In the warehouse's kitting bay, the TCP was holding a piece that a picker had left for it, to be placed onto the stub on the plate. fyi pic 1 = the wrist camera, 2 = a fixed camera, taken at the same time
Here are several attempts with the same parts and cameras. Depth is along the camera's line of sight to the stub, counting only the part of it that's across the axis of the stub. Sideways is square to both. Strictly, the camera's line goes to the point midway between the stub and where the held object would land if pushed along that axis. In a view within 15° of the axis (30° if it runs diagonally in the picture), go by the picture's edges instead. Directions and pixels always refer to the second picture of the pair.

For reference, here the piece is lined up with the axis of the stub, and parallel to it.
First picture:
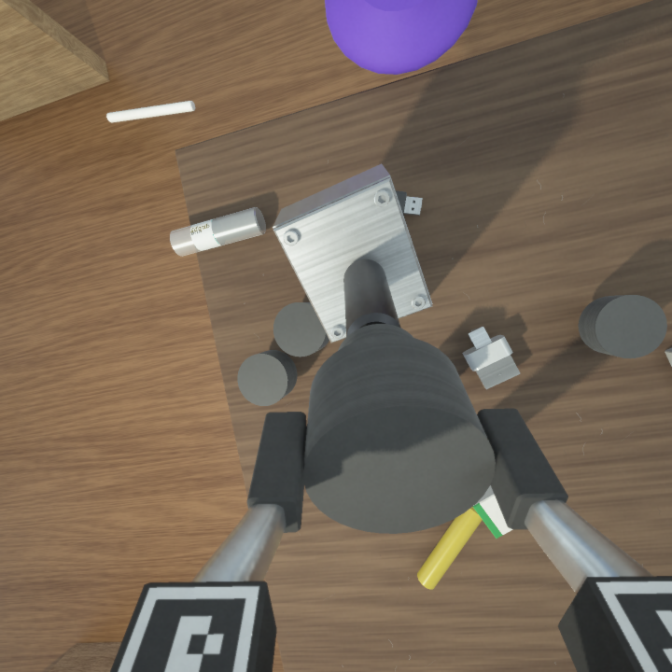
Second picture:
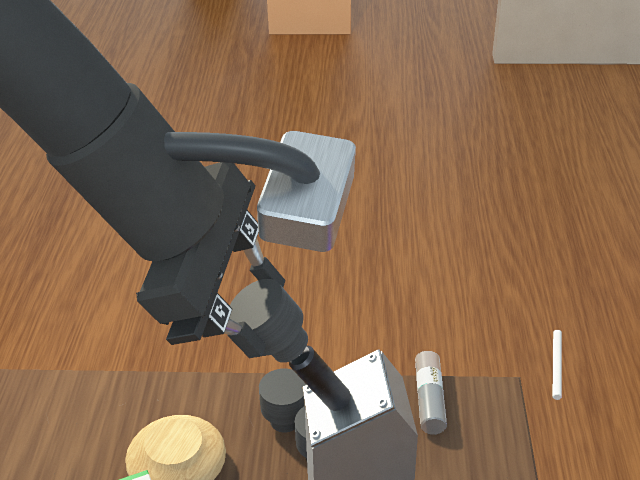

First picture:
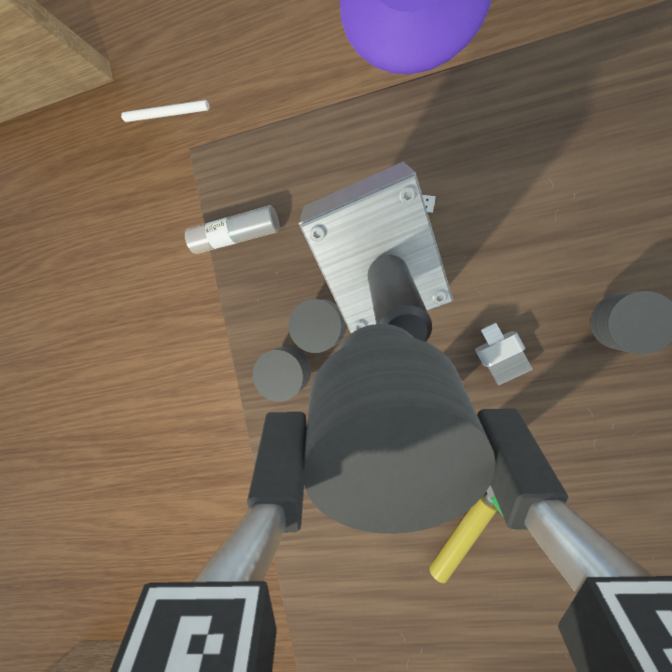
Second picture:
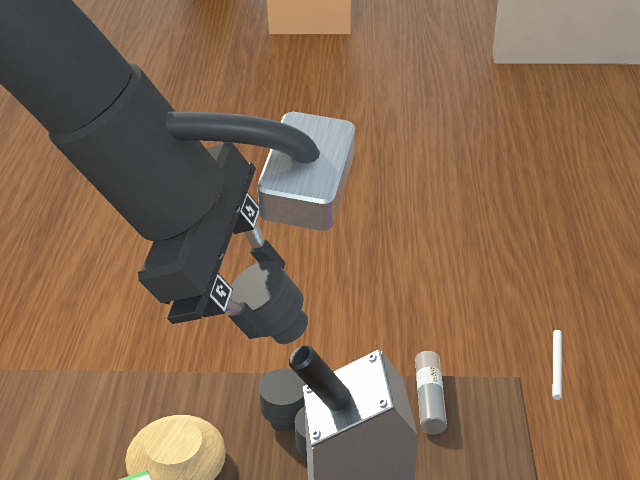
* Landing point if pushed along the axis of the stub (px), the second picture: (303, 341)
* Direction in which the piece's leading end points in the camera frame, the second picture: [0.50, 0.64, 0.59]

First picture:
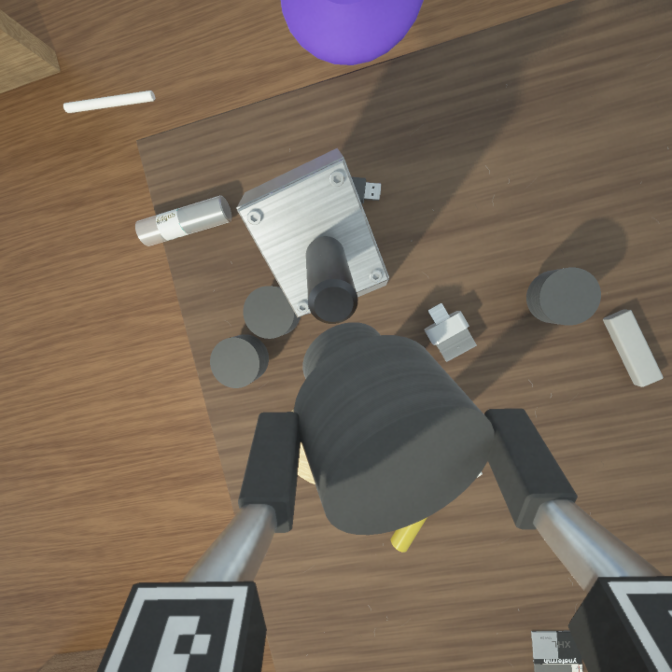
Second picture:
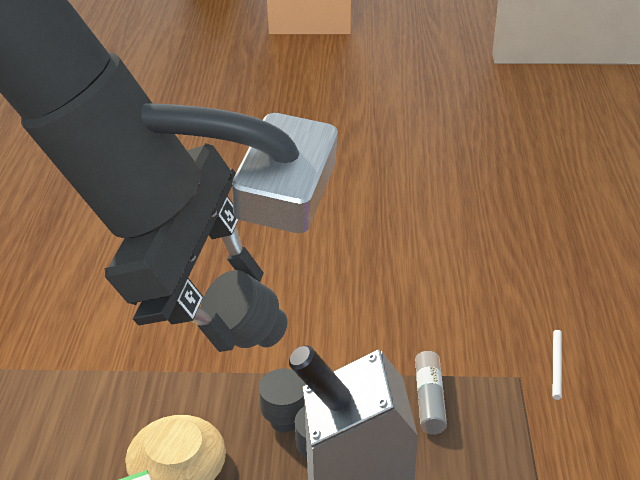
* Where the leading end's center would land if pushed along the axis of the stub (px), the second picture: (297, 356)
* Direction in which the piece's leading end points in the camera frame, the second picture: [0.57, 0.43, 0.70]

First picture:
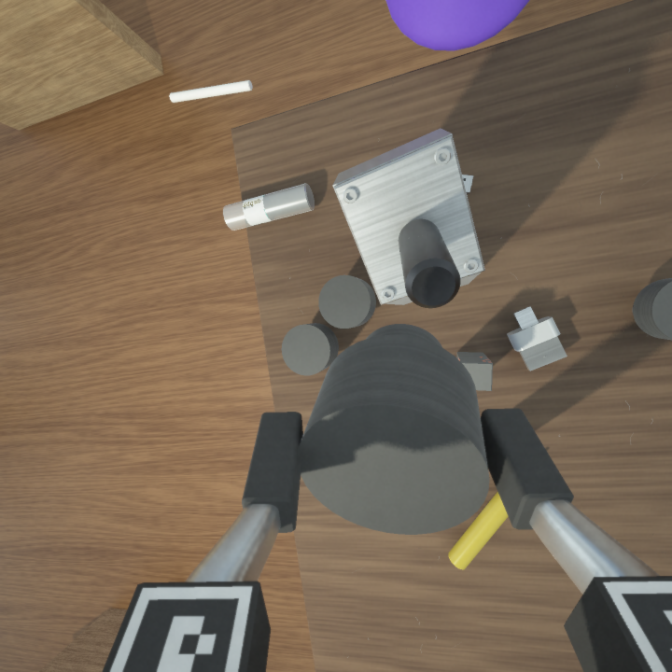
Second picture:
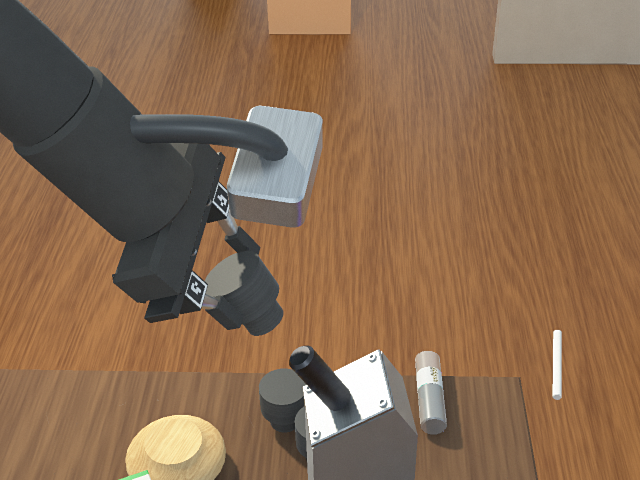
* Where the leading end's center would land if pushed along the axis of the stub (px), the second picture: (286, 344)
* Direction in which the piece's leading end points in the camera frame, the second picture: [0.47, 0.72, 0.51]

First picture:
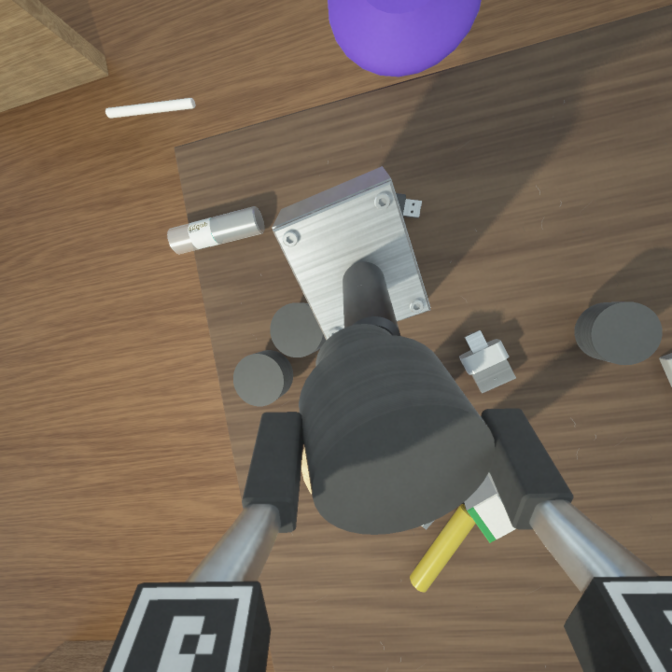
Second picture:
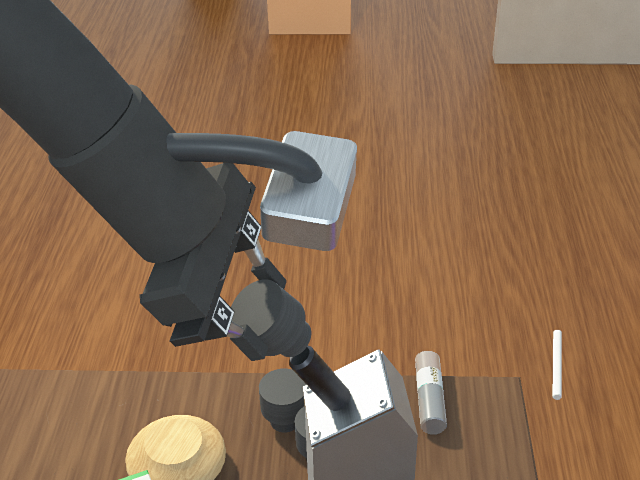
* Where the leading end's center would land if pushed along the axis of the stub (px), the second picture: (302, 348)
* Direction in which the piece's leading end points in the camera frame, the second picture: [0.53, 0.49, 0.69]

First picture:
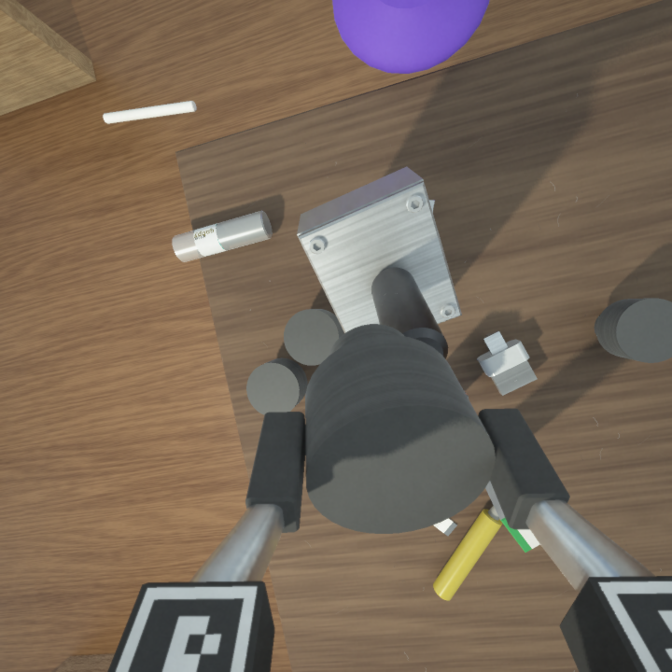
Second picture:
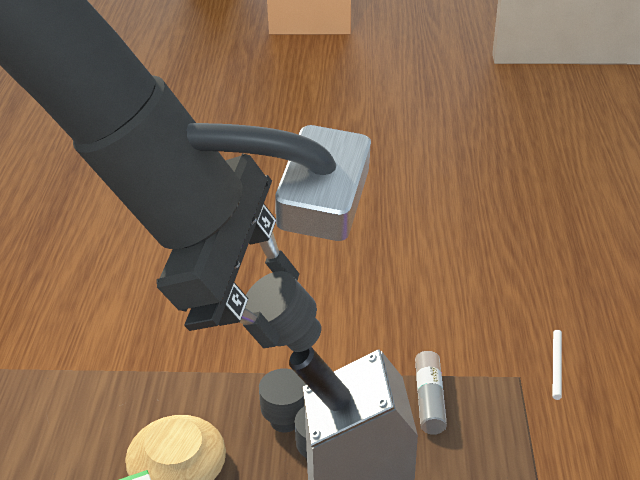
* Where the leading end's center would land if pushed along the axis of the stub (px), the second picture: (305, 335)
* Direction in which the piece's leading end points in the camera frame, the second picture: [0.50, 0.61, 0.61]
